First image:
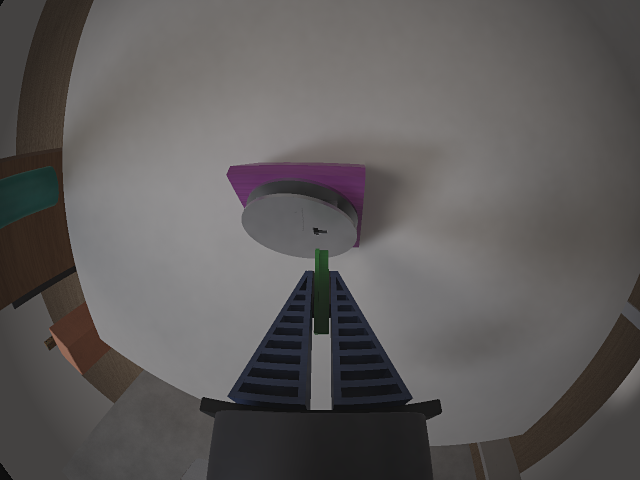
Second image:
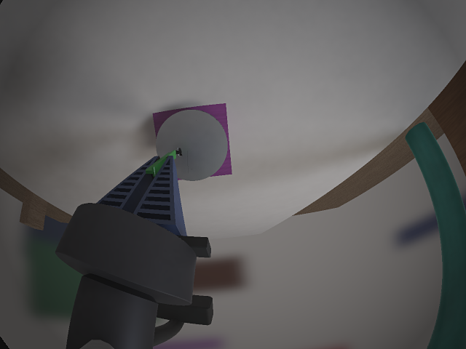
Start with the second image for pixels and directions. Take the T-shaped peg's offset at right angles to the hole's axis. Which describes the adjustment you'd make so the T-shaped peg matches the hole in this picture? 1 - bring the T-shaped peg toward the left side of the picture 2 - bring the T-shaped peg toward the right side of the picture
2

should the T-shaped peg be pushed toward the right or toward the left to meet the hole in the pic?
toward the right

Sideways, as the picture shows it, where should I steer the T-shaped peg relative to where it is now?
Further right

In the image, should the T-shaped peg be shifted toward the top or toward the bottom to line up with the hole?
Toward the bottom

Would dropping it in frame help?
Yes

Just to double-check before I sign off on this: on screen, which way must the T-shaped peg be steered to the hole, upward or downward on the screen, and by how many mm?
Downward, 1.6 mm

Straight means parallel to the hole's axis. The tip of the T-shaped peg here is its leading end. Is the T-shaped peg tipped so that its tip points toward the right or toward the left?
Its tip points toward the right.

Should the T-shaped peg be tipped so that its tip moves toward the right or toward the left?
Its tip should move toward the left.

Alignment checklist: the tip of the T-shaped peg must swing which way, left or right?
left
